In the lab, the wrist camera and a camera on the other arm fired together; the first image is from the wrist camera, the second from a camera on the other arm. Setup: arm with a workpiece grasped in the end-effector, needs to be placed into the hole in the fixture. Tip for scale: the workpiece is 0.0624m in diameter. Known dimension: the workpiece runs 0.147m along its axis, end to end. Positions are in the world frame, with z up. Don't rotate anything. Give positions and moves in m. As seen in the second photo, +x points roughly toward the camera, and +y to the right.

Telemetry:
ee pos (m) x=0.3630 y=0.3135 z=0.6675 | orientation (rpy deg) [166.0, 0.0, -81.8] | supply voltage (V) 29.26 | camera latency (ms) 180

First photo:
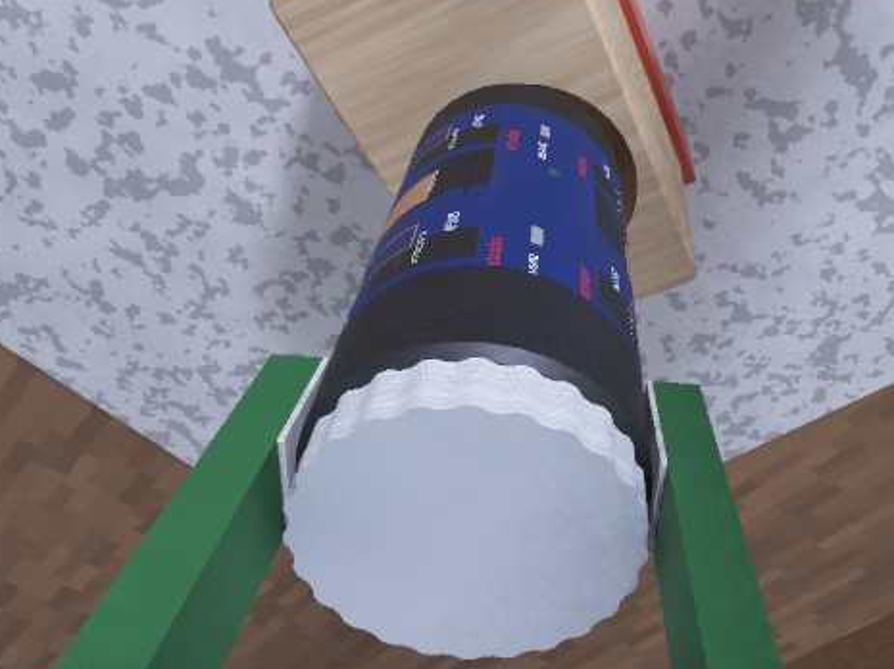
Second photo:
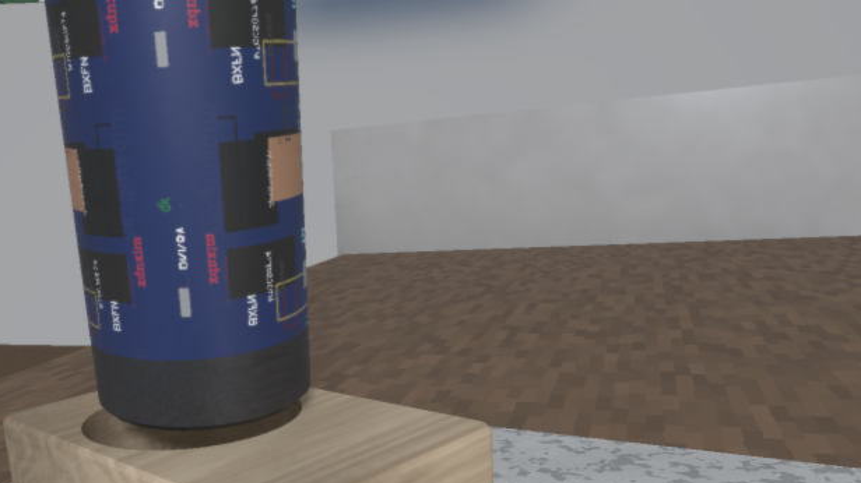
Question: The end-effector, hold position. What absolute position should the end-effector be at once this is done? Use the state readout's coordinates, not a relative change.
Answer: x=0.3630 y=0.3135 z=0.6675

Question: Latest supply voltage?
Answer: 29.26 V
